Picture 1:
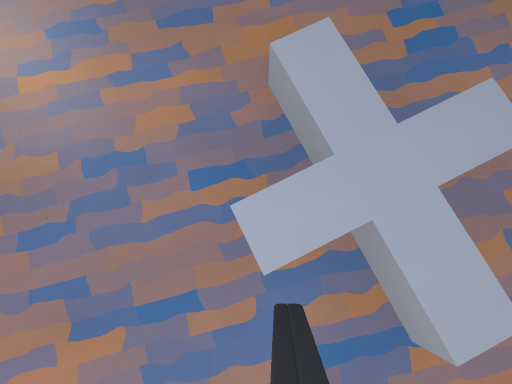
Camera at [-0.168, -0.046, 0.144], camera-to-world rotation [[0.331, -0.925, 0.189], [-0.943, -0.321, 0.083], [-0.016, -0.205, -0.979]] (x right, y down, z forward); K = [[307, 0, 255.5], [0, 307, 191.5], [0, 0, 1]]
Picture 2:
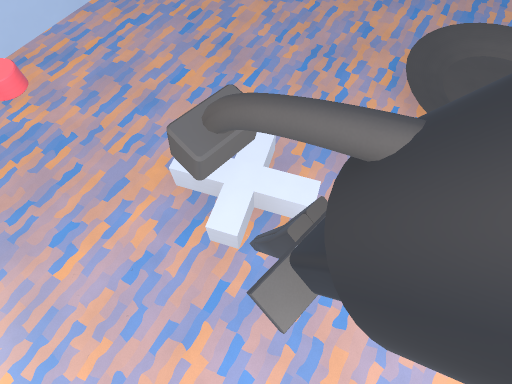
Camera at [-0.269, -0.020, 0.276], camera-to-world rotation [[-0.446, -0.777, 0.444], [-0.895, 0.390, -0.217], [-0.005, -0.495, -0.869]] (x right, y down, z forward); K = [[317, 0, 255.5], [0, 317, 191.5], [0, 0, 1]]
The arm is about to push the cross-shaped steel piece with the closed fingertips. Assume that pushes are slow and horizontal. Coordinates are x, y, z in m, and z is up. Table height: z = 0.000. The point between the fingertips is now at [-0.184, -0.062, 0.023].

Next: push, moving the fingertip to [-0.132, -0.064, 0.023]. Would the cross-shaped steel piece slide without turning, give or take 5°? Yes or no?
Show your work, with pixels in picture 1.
The push goes from [287, 311] to [333, 185].
In picture 1, it goes mostly up.
The center of mass is at [370, 180]. Projected to the push's height, it's at [377, 175].
The push's line passes left of the center of mass.
Pushing up, left of the center of mass, turns it clockwise.
Answer: No

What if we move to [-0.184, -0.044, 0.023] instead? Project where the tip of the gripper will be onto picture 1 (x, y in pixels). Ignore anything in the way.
[242, 294]

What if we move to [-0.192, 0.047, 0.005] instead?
[51, 236]
